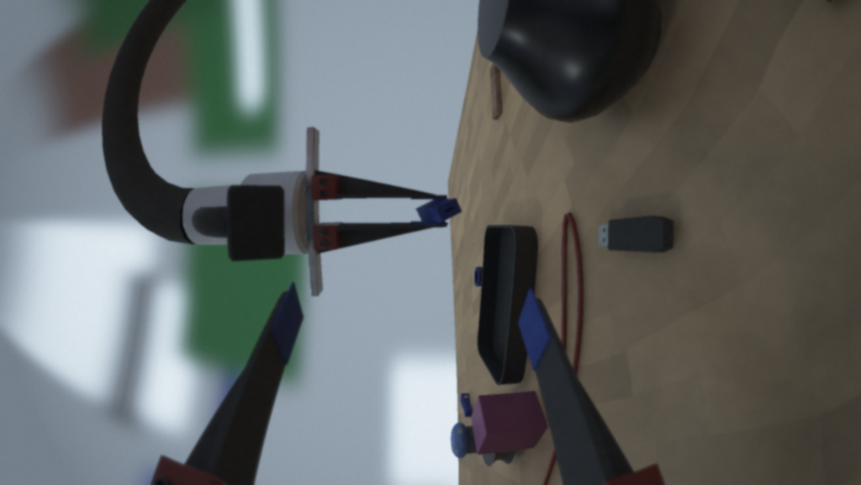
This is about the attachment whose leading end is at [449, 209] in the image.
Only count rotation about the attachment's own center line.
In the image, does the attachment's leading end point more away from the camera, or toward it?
toward
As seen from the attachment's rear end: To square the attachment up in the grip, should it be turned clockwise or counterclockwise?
counterclockwise
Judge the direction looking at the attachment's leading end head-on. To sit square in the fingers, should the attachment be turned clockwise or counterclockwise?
clockwise
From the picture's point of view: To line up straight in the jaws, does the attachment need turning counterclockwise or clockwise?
clockwise
